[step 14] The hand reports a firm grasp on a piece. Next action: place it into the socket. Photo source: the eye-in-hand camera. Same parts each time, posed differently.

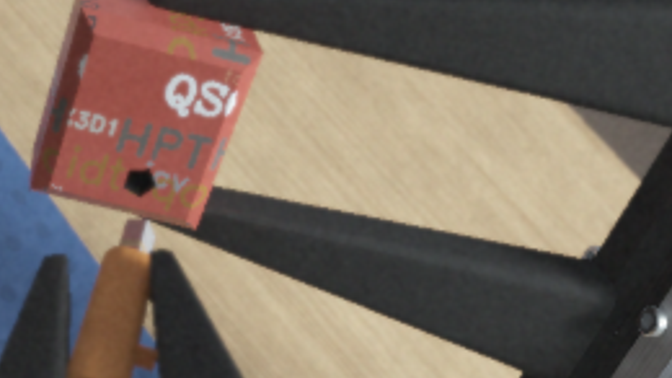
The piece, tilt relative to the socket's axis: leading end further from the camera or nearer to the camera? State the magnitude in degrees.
Further, 4.9°

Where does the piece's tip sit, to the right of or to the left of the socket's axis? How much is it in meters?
Left, 0.0009 m

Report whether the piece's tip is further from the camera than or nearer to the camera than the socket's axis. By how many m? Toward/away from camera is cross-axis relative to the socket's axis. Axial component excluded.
Further, 0.0024 m

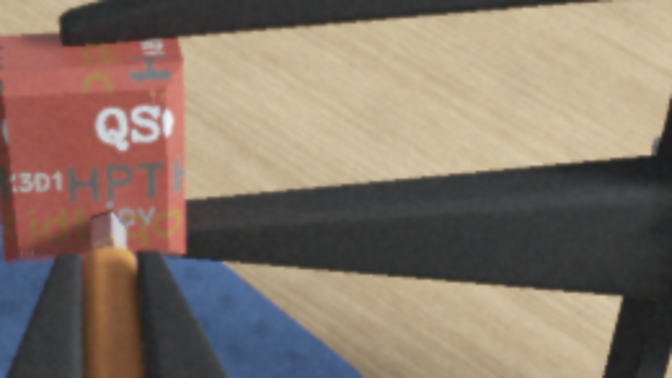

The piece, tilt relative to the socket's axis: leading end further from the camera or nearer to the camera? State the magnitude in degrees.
0.0°

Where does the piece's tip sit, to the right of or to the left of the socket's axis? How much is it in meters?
0.0000 m

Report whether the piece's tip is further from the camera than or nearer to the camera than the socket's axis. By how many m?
0.0000 m

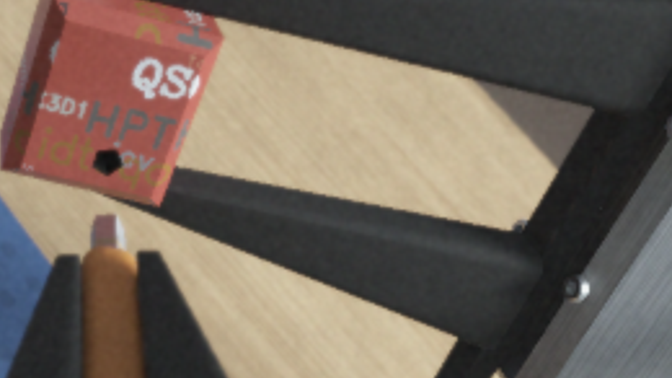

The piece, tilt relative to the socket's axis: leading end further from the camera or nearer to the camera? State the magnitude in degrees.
Further, 1.8°

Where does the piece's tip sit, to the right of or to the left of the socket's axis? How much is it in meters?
Left, 0.0017 m

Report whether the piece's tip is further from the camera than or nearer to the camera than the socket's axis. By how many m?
Further, 0.0007 m

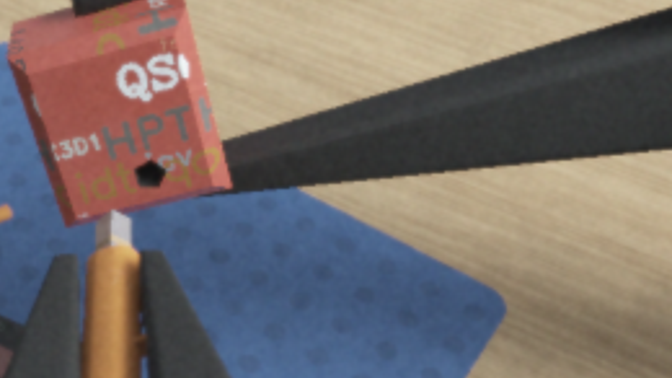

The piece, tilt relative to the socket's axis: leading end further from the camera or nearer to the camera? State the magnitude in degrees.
Nearer, 0.9°

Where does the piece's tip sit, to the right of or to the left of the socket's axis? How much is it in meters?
Left, 0.0055 m

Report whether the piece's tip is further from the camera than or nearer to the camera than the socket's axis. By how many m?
Further, 0.0012 m

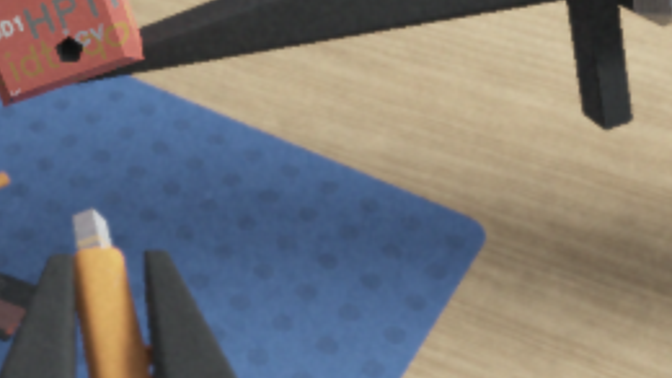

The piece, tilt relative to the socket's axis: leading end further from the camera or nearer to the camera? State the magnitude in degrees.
Nearer, 2.9°

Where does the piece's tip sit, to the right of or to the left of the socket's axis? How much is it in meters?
Right, 0.0027 m

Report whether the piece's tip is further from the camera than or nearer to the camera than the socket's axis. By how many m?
Further, 0.0090 m

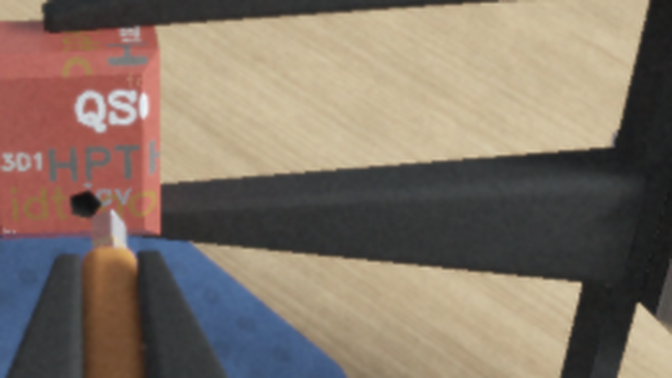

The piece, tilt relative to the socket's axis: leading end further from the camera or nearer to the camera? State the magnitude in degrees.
Nearer, 1.9°

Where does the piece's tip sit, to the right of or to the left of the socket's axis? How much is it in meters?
Right, 0.0029 m

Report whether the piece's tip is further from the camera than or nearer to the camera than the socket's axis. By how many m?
Nearer, 0.0010 m

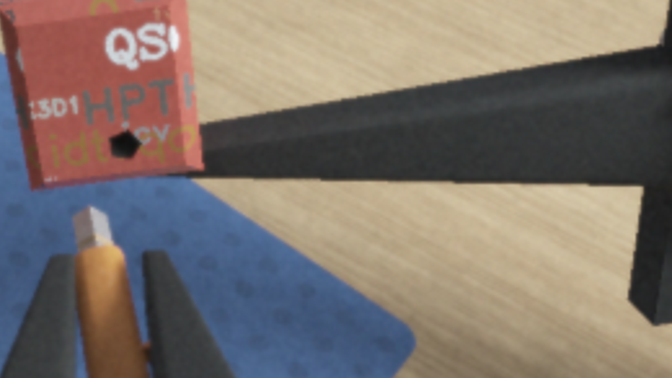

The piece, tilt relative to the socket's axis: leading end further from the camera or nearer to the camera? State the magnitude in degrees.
Nearer, 5.2°

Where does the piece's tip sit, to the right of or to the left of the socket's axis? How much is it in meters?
Left, 0.0054 m

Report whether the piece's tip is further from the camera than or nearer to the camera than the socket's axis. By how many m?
Further, 0.0053 m

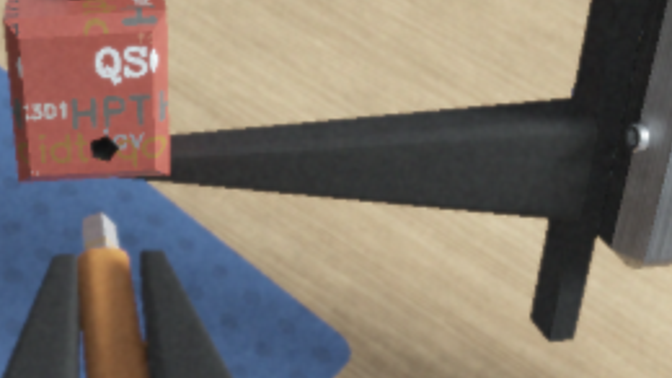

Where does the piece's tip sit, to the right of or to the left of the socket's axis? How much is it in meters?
Left, 0.0015 m

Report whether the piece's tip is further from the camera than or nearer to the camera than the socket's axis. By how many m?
Nearer, 0.0036 m
